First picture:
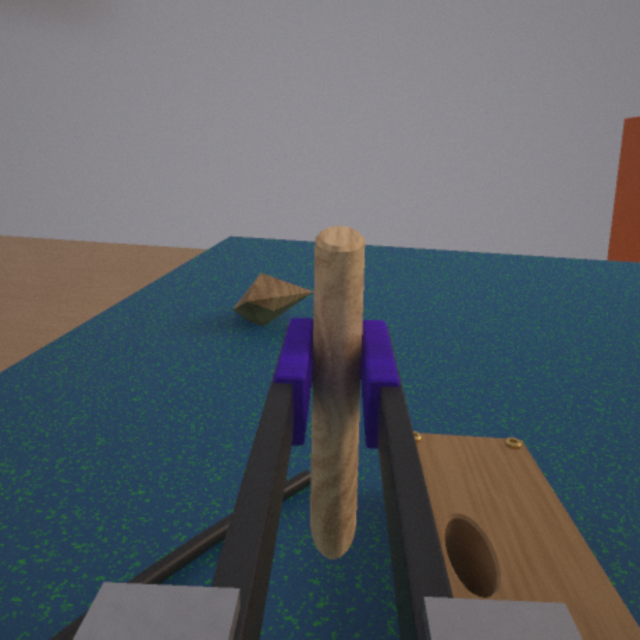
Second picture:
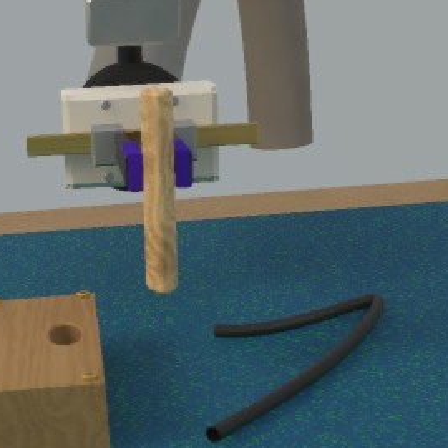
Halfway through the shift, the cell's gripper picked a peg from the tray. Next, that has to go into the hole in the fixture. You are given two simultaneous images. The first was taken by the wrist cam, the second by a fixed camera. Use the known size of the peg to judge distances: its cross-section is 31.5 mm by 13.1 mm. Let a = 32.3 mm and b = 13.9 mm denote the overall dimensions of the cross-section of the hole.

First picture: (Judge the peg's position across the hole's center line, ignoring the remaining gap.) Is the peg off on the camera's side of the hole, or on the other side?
the camera's side

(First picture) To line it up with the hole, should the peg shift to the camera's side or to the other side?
the other side

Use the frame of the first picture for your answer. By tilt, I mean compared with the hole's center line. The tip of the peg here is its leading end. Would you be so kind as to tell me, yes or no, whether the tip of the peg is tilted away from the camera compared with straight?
Yes

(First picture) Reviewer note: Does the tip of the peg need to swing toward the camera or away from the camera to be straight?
The tip needs to swing 1.8° toward the camera.
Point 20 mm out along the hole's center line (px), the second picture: (61,288)
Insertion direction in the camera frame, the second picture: [0.10, 0.96, 0.26]
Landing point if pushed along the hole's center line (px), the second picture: (164,319)

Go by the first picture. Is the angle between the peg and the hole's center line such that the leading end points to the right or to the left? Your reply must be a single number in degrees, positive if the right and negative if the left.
1.5

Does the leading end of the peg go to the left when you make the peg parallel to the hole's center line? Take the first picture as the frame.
Yes
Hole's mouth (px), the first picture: (469,551)
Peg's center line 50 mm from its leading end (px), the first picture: (337,354)
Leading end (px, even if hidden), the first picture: (333,519)
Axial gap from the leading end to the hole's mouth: 14.7 mm
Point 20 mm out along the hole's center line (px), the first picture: (475,490)
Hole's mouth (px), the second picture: (65,333)
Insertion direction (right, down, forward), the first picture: [-0.05, 0.99, 0.13]
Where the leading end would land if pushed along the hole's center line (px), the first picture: (330,565)
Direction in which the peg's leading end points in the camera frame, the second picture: [0.06, 0.97, 0.24]
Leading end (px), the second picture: (162,286)

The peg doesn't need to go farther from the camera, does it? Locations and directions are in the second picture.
No, it doesn't.

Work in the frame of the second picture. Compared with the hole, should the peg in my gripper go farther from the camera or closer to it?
It should go closer to the camera.
